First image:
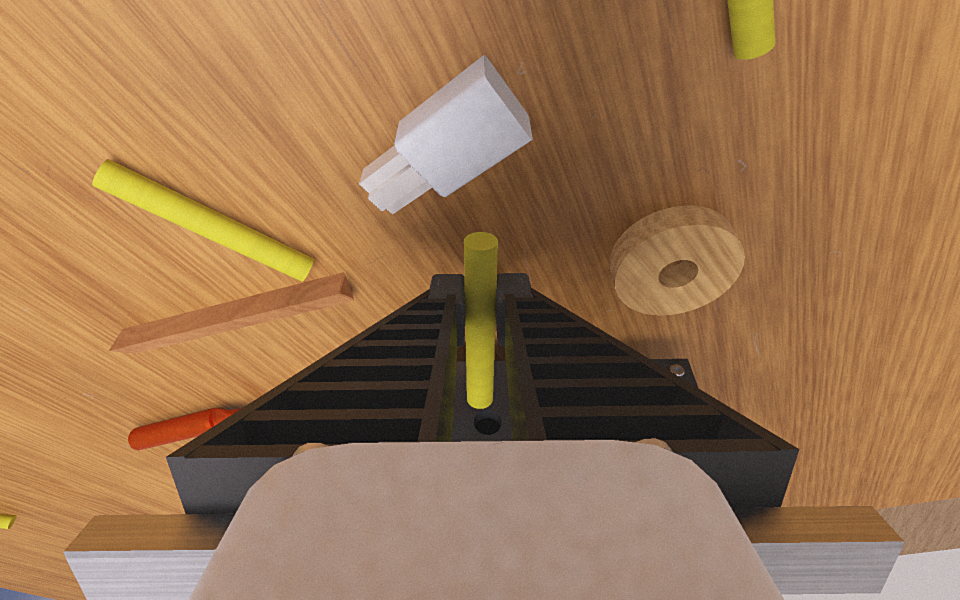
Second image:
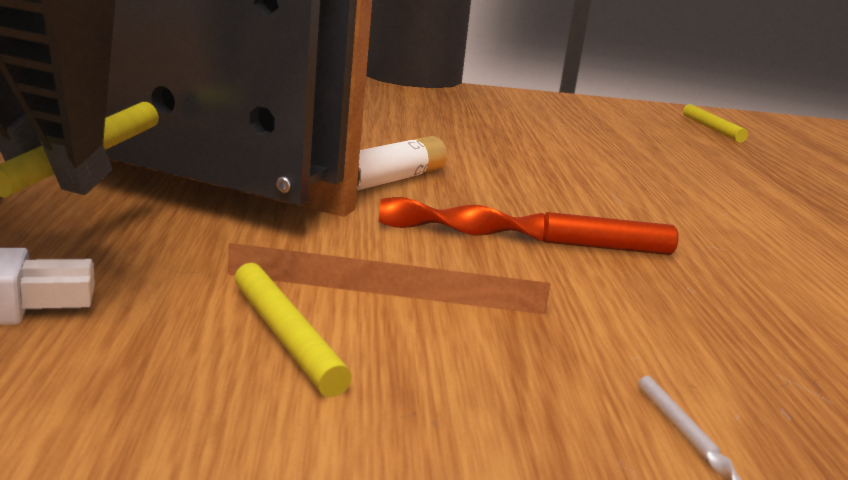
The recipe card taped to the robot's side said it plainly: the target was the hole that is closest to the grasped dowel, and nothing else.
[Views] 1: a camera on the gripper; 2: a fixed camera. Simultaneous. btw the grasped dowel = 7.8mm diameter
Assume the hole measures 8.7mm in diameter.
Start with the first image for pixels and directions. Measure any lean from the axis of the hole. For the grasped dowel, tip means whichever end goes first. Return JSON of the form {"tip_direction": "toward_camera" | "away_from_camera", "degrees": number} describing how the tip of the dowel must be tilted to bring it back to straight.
{"tip_direction": "away_from_camera", "degrees": 7}
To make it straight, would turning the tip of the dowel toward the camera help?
No
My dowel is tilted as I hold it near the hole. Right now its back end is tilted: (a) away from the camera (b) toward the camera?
a
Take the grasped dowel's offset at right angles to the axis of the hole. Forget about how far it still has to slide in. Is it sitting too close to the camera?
No
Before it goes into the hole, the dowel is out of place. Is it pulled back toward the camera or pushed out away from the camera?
Pushed out
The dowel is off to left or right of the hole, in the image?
Left
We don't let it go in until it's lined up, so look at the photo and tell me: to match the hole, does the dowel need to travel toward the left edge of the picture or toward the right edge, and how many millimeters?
Toward the right edge, 2 mm
